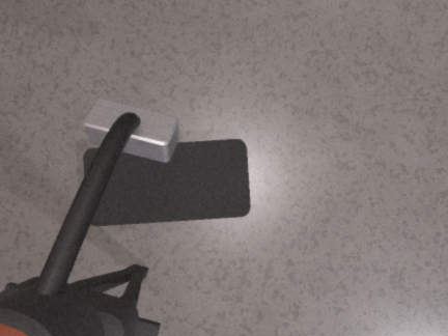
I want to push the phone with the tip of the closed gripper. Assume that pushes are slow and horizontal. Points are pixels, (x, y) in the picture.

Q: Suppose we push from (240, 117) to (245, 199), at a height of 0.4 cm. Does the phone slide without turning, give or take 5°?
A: No.
